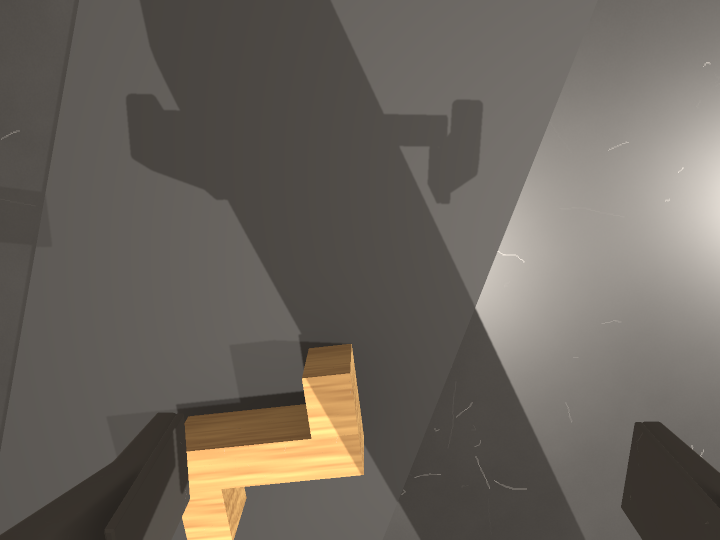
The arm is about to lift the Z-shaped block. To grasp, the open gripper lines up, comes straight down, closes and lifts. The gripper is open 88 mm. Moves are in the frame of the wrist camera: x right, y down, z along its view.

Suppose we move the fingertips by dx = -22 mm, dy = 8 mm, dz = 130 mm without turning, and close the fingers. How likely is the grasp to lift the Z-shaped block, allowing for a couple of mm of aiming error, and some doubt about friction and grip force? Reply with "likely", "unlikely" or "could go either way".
could go either way
